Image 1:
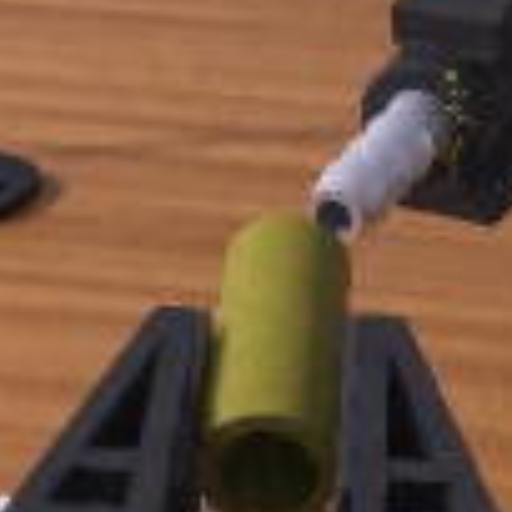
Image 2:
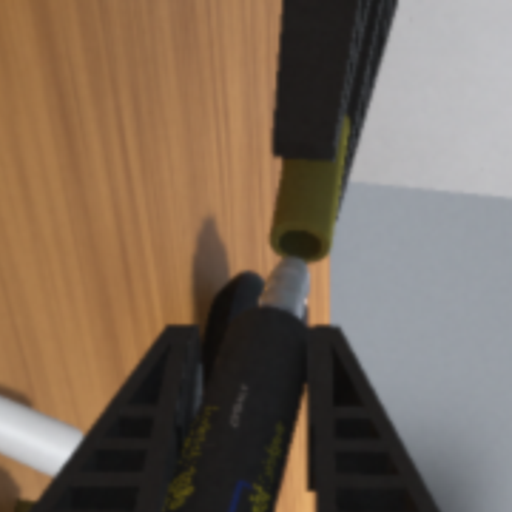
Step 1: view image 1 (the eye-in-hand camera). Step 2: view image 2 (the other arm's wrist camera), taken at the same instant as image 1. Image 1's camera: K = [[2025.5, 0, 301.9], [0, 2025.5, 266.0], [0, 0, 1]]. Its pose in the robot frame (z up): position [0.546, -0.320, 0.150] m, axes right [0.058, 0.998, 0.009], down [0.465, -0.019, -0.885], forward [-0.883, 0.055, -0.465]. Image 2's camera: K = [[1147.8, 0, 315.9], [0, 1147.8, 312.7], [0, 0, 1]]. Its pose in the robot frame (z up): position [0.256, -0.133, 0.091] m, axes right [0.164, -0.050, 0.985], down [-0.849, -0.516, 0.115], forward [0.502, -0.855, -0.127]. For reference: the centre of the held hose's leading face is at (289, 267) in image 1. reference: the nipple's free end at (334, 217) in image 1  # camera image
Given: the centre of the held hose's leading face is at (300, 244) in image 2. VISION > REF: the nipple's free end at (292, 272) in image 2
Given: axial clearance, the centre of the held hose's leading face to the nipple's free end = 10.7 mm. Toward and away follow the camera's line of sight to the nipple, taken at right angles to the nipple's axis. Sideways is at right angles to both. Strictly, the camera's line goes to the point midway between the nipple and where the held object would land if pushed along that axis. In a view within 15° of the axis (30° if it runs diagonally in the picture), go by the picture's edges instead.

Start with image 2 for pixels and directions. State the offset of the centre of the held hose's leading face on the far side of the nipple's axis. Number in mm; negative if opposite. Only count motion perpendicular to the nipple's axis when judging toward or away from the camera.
0
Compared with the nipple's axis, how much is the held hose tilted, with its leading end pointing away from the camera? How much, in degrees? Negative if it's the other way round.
21
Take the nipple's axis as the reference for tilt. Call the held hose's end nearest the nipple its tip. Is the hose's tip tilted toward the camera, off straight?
No.
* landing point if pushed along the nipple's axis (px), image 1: (333, 218)
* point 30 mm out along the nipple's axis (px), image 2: (314, 199)
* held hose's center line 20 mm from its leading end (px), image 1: (276, 384)
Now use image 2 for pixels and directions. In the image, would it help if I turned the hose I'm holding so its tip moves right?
No
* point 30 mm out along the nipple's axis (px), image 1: (199, 365)
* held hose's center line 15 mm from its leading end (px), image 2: (309, 186)
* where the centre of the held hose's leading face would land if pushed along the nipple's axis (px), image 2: (291, 272)
